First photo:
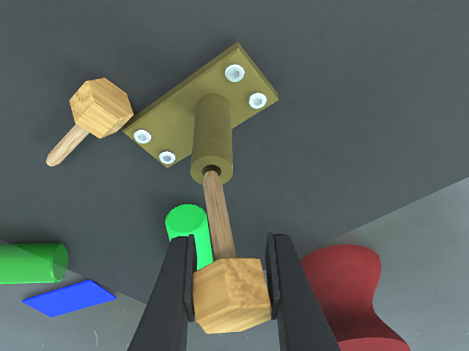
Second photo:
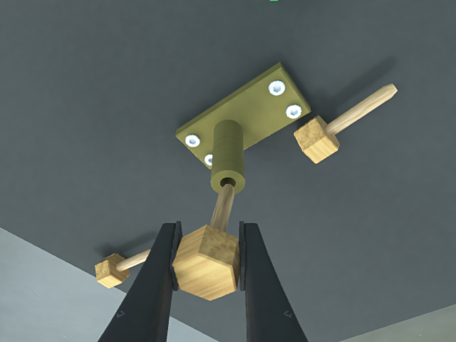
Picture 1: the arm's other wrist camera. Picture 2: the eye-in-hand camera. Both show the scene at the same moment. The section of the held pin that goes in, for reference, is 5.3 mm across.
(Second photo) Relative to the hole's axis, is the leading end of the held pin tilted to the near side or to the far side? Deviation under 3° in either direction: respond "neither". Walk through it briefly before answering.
If it were straight, the held pin would be seen about 44° from end-on
It's seen about 37° from end-on
Its back end leans 44 - 37 = 7° to the near side, so its leading end points to the far side
=> far side
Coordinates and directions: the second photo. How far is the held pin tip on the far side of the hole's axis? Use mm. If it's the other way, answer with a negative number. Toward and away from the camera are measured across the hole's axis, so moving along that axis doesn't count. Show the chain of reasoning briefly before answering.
The second photo: leading end at (228, 187), hole at (227, 183)
The first photo: leading end at (210, 174), hole at (211, 171)
Let g be the gap along the axis, d the offset away from the second photo's camera, and s the offset to the right in the second photo
s ≈ 0.2 mm
In the second photo it looks 1.7 mm out along the axis: 0.68 g + 0.73 d = 1.7
In the first photo it looks 0.9 mm out along the axis: 0.69 g - 0.72 d + 0.04 s = 0.9
Solving: g = 1.9 mm, d = 0.6 mm
=> 0.6
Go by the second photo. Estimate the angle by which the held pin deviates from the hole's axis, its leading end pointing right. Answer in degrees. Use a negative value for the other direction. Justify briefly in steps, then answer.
Leading end at (228, 187)
30 mm back along its center line: (212, 247)
If it were straight, that would be at (228, 257)
The difference has a component of 15.4 px left
At about 3.4 px/mm, that's 15.4 / 3.4 = 4.5 mm
Its back end leans asin(4.5 / 30) = 9° that way, so its leading end points right
=> 9
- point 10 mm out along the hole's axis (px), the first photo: (211, 197)
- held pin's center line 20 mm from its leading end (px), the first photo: (221, 235)
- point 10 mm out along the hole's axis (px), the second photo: (227, 203)
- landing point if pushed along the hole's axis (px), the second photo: (228, 184)
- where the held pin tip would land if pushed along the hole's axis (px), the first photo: (210, 170)
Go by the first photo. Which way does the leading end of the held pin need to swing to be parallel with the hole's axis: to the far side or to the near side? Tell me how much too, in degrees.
7° to the far side
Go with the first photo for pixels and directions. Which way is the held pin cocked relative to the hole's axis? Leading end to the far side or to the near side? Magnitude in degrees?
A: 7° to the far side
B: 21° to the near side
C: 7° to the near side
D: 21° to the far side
C
